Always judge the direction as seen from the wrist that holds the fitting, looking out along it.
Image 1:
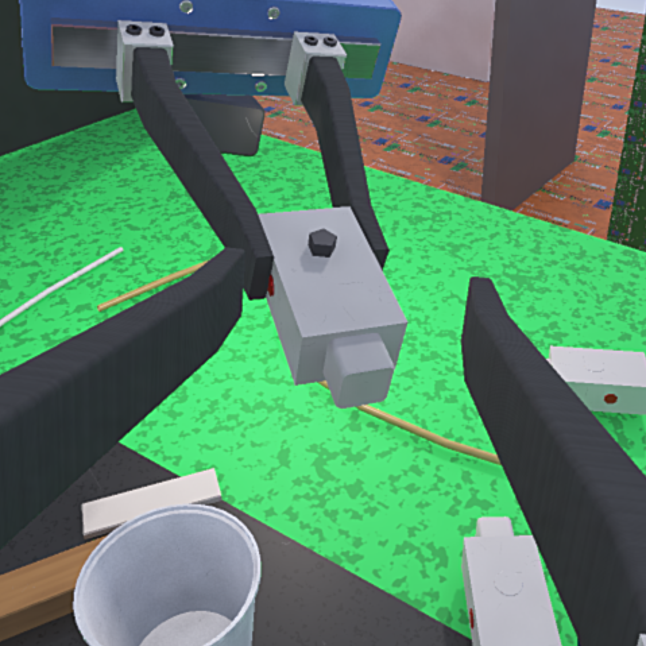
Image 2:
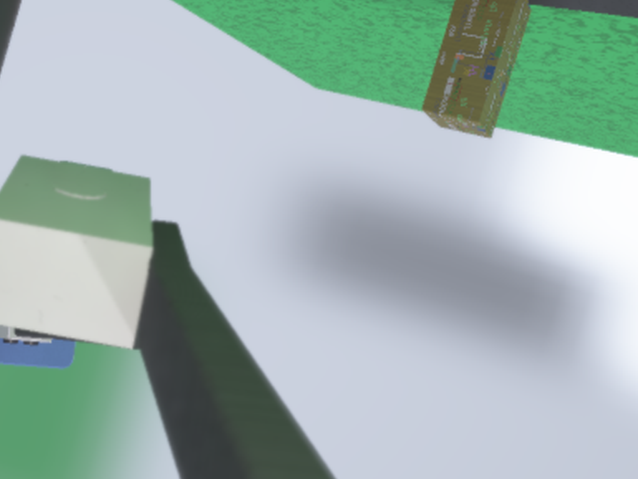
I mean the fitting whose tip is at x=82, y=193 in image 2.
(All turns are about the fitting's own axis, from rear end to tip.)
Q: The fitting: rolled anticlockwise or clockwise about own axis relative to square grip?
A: clockwise
